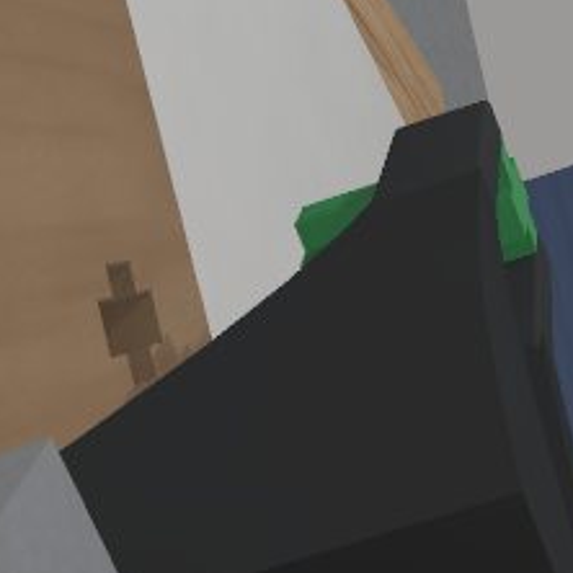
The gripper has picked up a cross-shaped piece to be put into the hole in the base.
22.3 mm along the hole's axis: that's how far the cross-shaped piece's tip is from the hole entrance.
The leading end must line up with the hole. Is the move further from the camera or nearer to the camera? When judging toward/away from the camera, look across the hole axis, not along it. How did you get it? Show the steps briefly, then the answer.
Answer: Leading end at [317, 261], hole at [133, 322]
Gap along the axis ≈ 22.3 mm
Pushed straight in, it lands at [176, 307]
Its miss has a component of 44.6 px further from the camera
Scale that way ≈ 3.2 px/mm
Offset = 44.6 / 3.2 = 13.9 mm
Final answer: nearer
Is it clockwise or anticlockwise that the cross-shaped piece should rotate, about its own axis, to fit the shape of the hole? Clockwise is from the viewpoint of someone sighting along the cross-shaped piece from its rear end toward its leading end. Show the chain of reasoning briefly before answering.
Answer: Across its leading end, its midline runs from [298, 215] to [336, 306]
Matched to the hole, that would run from [303, 211] to [331, 313]
So it's rolled about 23° anticlockwise
Final answer: clockwise
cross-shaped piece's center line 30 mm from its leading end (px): [512, 198]
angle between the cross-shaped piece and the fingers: 90°
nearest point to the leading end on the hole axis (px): [286, 272]
